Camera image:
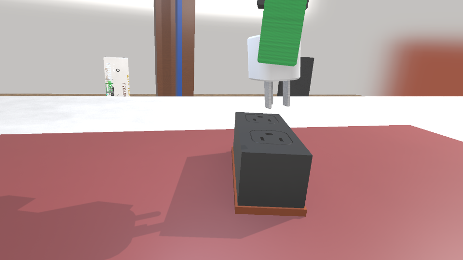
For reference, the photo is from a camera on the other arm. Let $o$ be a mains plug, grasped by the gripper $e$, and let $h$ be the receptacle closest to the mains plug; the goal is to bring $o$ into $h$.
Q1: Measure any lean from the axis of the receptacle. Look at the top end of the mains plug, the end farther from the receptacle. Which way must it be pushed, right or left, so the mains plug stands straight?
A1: Right
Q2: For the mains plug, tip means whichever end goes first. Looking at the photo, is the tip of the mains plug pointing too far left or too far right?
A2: It's pointing too far right.
